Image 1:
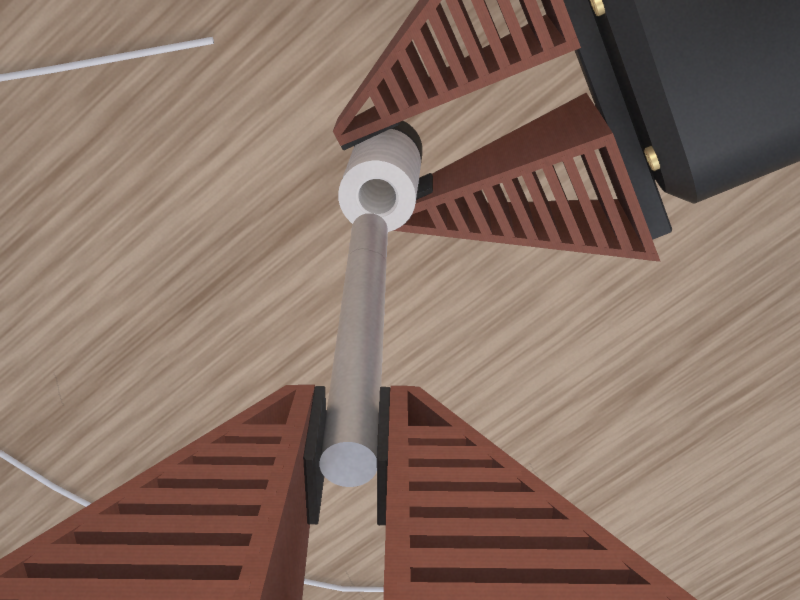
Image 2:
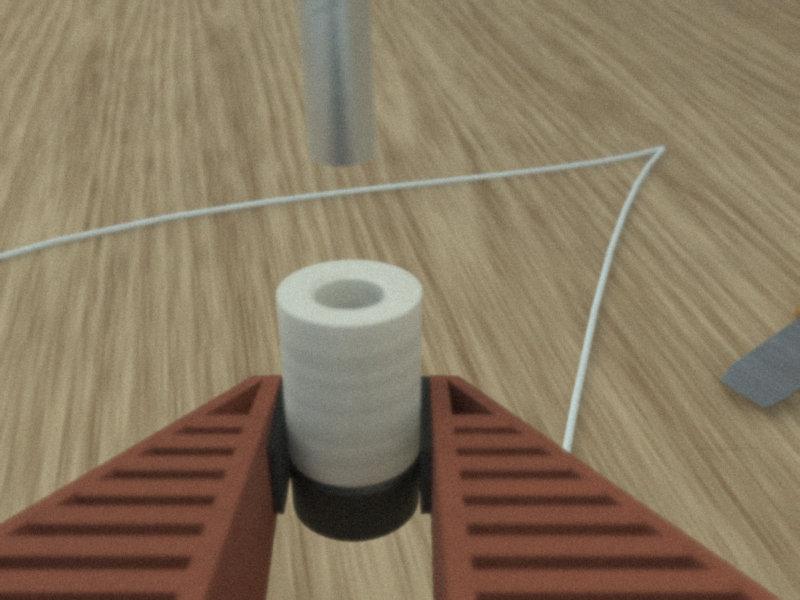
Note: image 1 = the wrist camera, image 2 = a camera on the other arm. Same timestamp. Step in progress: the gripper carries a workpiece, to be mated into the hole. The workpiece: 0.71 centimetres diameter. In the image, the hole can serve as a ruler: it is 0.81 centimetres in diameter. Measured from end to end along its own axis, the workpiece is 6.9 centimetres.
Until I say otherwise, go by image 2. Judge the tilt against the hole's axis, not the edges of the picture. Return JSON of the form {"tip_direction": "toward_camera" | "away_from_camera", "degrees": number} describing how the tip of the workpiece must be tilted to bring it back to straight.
{"tip_direction": "toward_camera", "degrees": 4}
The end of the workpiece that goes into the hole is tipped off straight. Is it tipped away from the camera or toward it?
away
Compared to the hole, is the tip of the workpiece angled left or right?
Right.
